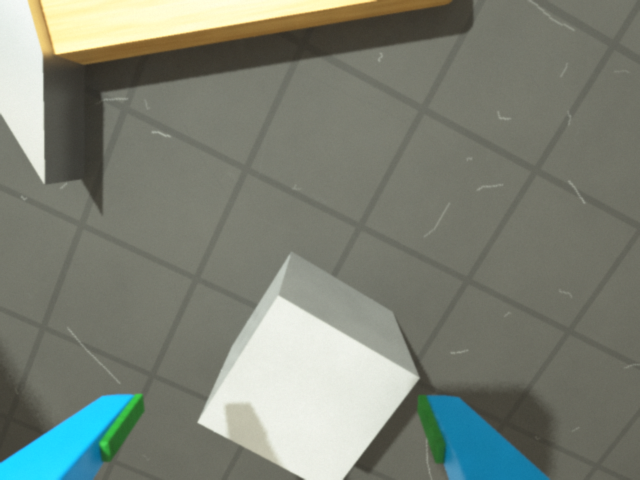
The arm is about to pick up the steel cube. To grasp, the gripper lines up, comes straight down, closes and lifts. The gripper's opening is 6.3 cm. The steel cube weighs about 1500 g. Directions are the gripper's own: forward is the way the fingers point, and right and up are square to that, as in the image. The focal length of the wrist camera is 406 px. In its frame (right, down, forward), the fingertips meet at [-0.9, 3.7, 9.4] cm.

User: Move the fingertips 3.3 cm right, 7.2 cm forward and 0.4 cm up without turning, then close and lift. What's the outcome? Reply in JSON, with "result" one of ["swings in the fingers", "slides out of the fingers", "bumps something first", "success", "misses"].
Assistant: {"result": "bumps something first"}

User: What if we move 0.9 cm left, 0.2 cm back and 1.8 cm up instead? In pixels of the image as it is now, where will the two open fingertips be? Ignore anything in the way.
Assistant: [90, 334] and [382, 334]
